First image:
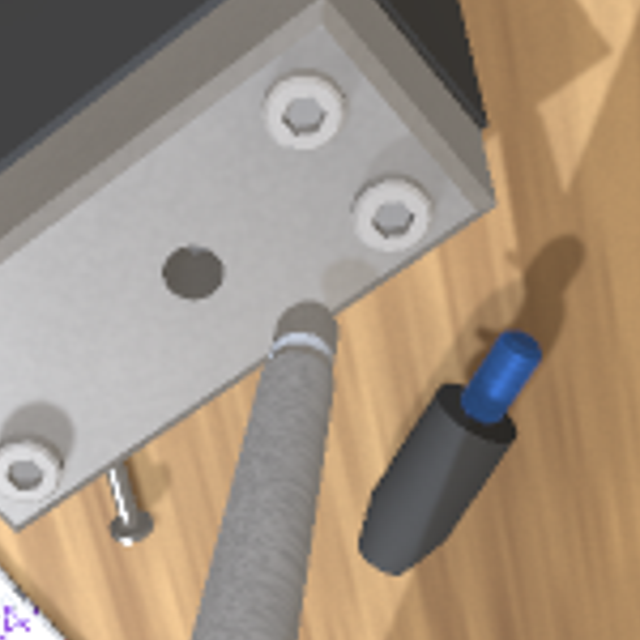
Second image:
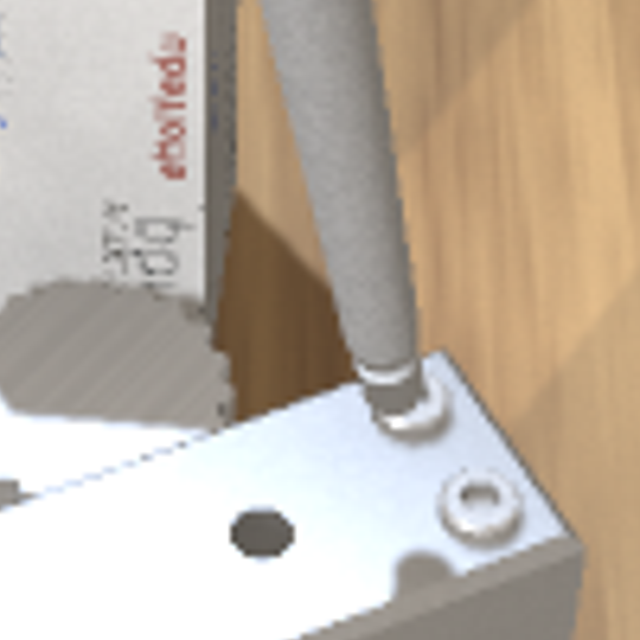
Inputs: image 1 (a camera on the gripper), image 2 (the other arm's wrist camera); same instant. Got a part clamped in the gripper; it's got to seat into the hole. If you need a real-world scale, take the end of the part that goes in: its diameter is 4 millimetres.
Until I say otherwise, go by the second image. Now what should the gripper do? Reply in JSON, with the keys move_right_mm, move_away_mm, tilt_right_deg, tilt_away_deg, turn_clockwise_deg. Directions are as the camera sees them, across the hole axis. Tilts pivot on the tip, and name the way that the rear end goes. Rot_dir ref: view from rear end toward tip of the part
{"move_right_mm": -8.1, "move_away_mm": -1.9, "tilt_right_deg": 9, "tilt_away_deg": 4, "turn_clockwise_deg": 0}
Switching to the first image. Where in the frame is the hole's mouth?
(193, 273)
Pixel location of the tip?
(310, 317)
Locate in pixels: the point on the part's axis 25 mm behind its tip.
(256, 582)
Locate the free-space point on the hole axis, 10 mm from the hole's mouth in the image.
(191, 347)
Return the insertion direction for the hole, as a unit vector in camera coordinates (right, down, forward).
[0.02, -0.56, 0.83]
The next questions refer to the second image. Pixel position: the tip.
(396, 400)
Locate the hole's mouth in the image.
(262, 533)
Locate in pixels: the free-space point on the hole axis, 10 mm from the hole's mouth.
(264, 435)
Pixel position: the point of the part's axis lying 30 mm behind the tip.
(332, 78)
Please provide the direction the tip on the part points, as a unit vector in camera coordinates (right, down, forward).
[0.15, 0.59, 0.79]
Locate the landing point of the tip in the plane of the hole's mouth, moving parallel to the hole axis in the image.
(387, 517)
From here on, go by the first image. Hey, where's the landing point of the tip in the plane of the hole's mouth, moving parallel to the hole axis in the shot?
(305, 230)
